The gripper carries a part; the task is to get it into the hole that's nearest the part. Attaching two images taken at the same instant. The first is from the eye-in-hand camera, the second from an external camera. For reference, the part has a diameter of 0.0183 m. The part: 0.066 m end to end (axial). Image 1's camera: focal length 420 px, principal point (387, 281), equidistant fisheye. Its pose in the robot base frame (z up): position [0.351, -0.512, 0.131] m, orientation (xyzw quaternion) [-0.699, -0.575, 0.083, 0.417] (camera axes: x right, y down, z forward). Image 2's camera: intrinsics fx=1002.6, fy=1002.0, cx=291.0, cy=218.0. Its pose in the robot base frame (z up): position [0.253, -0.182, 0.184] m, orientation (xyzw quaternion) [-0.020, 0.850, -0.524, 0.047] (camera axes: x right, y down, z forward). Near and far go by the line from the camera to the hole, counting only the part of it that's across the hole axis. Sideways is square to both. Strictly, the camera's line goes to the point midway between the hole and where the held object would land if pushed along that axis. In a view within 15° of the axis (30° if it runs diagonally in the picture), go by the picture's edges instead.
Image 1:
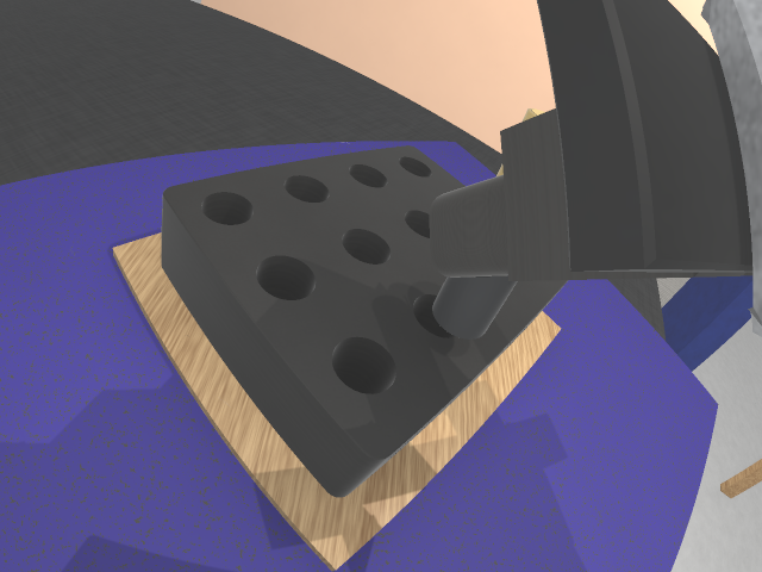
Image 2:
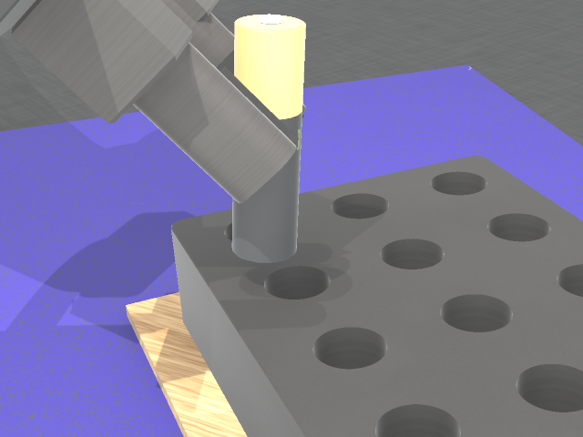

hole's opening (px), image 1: (438, 315)
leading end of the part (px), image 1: (459, 317)
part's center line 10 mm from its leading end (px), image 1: (472, 294)
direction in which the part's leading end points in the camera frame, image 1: [-0.30, 0.74, 0.60]
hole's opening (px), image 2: (297, 282)
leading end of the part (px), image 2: (264, 249)
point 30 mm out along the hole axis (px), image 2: (290, 186)
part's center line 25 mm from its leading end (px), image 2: (266, 167)
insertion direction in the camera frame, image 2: [0.06, 0.89, 0.45]
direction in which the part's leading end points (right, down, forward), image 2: [-0.03, 0.91, 0.42]
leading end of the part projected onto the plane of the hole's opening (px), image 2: (266, 279)
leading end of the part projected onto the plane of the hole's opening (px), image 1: (444, 337)

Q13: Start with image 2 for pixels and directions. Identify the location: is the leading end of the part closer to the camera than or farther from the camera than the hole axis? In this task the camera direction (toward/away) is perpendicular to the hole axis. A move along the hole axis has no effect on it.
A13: farther

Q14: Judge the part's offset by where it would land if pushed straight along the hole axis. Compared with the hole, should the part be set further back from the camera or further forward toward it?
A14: Further forward

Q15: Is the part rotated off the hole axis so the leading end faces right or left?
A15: left

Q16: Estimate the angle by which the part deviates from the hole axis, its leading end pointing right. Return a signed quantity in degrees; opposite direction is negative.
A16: -5

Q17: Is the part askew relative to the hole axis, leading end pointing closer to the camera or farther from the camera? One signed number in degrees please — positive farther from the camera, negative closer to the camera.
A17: -2

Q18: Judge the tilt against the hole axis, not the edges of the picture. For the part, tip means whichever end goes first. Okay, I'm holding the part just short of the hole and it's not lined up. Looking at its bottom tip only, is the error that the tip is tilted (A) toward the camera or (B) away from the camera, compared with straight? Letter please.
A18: A
